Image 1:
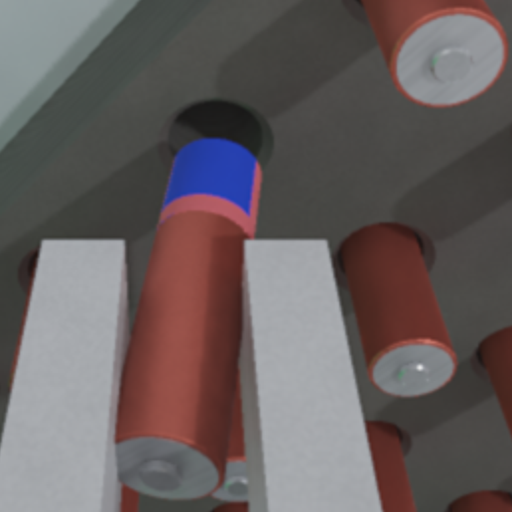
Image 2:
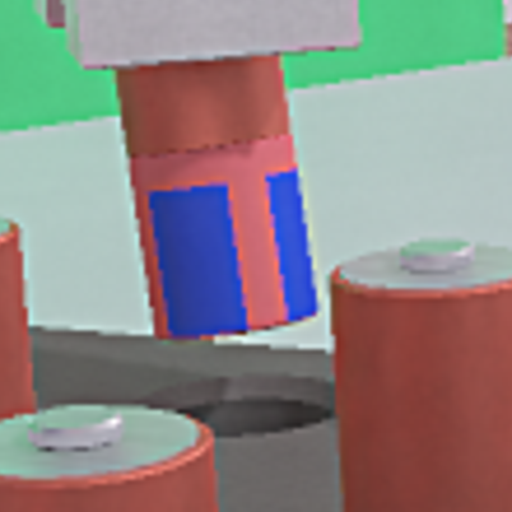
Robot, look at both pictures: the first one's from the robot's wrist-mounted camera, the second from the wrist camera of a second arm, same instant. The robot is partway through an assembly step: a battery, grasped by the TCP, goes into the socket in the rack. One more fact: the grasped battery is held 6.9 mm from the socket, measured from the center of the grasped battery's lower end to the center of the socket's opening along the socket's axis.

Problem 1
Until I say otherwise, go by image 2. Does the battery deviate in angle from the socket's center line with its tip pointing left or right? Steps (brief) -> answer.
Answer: Tip at (237, 327)
20 mm back along its center line: (202, 97)
If it were straight, that would be at (222, 98)
The difference has a component of 20.1 px left
At about 11.81 px/mm, that's 20.1 / 11.81 = 1.7 mm
Its back end leans asin(1.7 / 20) = 5° that way, so its tip points right
Final answer: Right
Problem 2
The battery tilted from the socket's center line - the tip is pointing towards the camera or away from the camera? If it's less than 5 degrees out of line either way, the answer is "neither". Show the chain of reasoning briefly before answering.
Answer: If it were straight, the battery would be seen about 76° from end-on
It's seen about 84° from end-on
Its back end leans 84 - 76 = 8° away from the camera, so its tip points towards the camera
Final answer: Towards
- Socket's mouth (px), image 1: (215, 145)
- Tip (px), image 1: (217, 170)
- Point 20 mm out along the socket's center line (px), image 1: (220, 228)
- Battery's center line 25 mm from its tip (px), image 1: (194, 294)
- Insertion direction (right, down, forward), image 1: [0.00, -0.55, 0.84]
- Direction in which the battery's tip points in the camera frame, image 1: [0.16, -0.59, 0.79]
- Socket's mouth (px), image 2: (240, 405)
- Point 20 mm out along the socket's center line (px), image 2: (225, 179)
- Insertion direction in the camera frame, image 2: [0.04, 0.97, 0.23]
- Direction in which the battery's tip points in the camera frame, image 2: [0.14, 0.99, 0.09]
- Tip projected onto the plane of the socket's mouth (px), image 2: (242, 404)
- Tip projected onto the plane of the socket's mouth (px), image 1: (215, 144)
